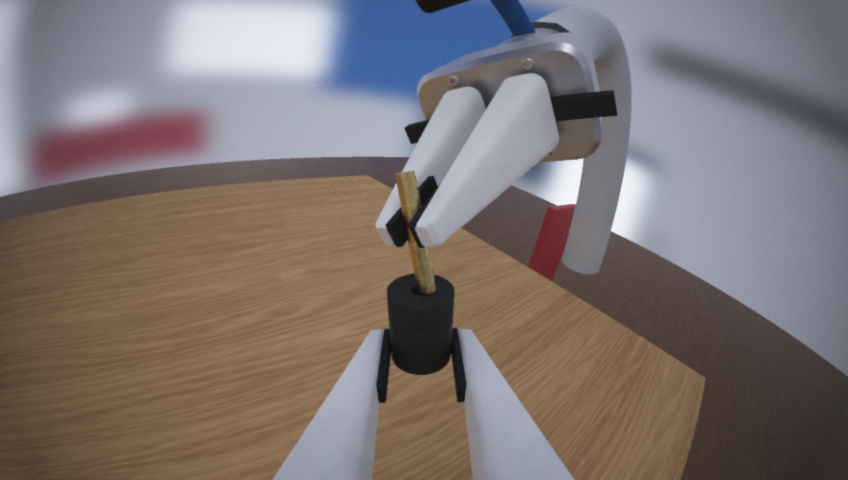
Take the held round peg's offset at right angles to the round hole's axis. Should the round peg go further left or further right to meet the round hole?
left
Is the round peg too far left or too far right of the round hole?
right
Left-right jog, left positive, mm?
1.8 mm
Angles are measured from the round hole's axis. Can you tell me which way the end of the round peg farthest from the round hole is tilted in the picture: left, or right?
Left
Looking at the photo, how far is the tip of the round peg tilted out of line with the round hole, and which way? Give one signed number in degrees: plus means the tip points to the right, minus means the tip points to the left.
10°
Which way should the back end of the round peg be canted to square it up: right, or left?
It should be canted right.
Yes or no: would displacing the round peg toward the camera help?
No
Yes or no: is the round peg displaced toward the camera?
Yes
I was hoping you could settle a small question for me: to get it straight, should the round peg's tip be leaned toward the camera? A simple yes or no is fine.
No
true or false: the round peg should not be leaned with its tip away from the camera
false
